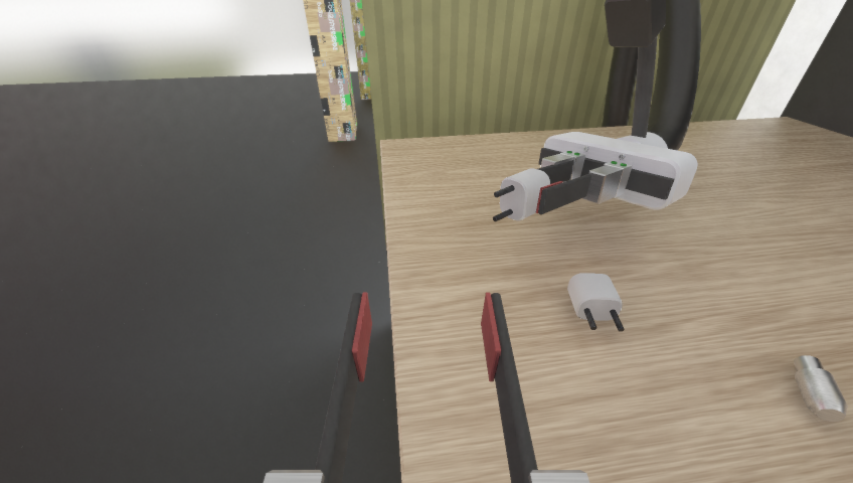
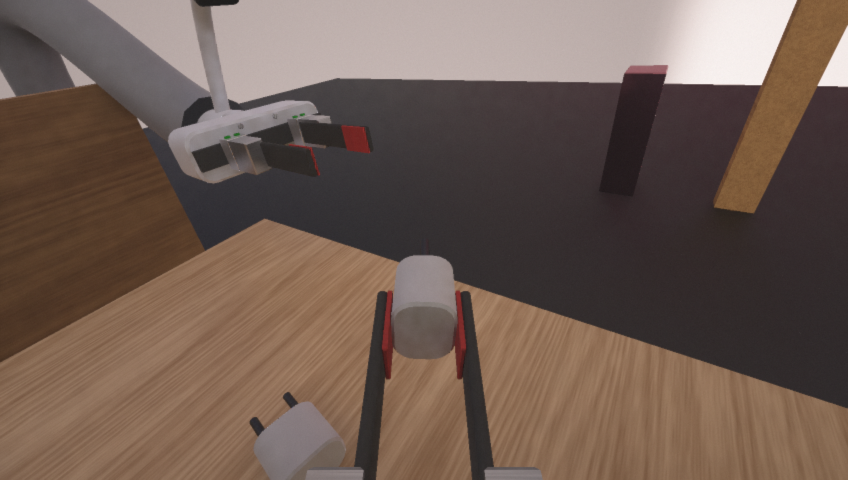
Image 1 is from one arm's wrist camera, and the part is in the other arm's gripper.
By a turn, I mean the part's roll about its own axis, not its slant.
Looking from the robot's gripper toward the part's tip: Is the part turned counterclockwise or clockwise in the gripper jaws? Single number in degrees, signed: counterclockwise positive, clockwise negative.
-1
